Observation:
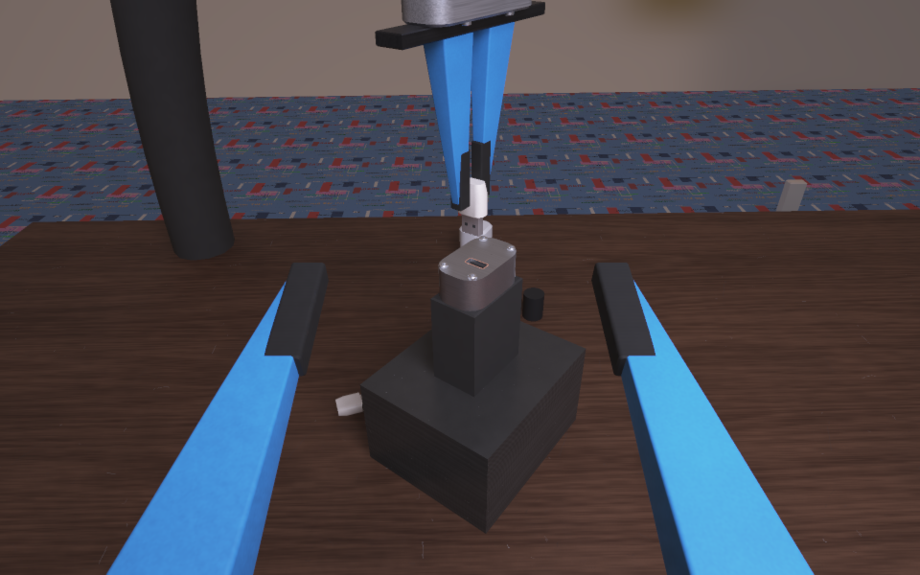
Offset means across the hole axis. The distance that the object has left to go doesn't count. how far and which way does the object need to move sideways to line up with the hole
2.5 mm right
